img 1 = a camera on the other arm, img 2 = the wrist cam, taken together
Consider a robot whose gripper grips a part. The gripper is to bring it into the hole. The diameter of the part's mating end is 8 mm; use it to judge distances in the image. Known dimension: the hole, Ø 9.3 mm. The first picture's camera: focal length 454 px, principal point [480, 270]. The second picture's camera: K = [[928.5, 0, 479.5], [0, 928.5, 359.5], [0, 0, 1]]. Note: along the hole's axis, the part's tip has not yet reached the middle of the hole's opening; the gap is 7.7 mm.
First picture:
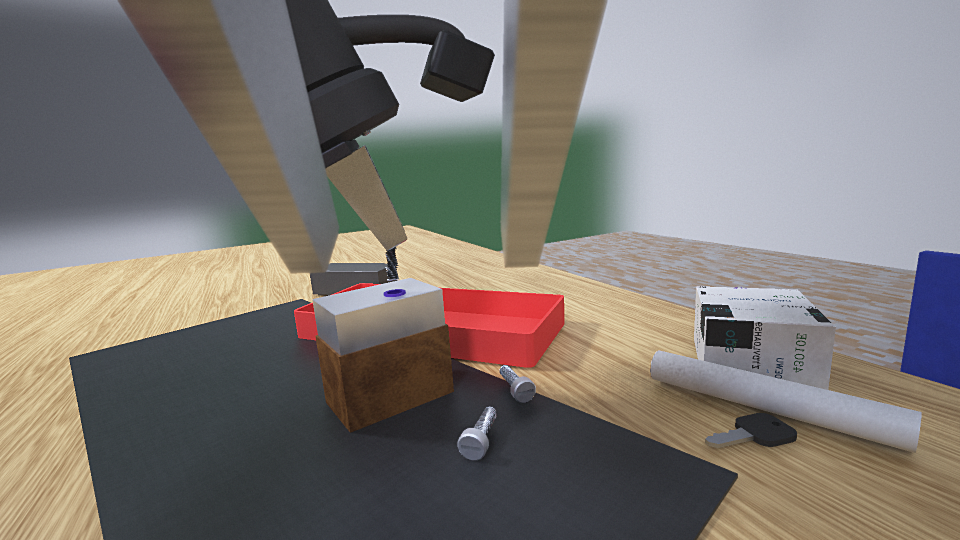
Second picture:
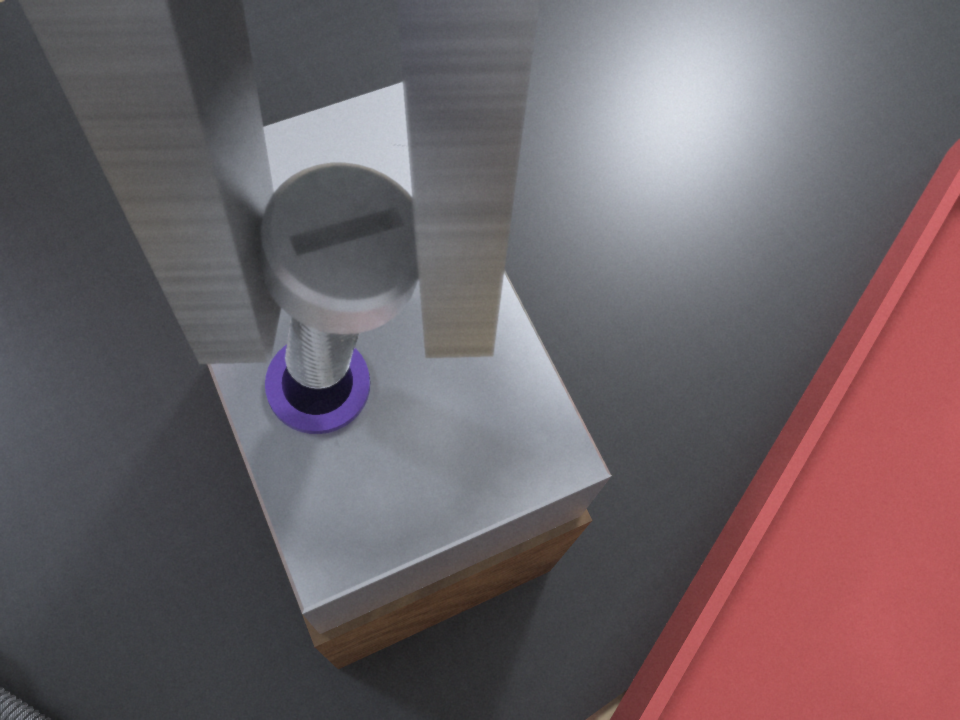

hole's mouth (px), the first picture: [394, 292]
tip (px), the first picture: [393, 279]
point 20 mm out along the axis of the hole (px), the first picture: [391, 260]
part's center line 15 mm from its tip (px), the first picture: [391, 255]
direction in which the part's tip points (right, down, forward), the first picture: [0.07, 1.00, 0.06]
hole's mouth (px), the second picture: [317, 381]
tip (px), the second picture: [317, 359]
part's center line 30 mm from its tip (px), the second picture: [343, 250]
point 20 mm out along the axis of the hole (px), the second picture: [300, 317]
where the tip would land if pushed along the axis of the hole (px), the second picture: [322, 381]
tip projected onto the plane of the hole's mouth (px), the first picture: [394, 291]
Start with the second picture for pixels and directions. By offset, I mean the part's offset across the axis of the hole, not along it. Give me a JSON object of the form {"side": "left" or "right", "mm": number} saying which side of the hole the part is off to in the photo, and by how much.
{"side": "right", "mm": 0.6}
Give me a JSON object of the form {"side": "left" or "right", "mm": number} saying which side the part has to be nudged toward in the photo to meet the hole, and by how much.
{"side": "left", "mm": 0.6}
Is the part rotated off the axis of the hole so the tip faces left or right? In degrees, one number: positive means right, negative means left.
-9
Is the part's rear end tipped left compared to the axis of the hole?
no
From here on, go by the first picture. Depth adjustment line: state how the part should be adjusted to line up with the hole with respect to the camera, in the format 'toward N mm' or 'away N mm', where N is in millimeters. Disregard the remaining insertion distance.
toward 0.7 mm
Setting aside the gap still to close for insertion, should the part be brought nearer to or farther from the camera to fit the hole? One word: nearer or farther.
nearer
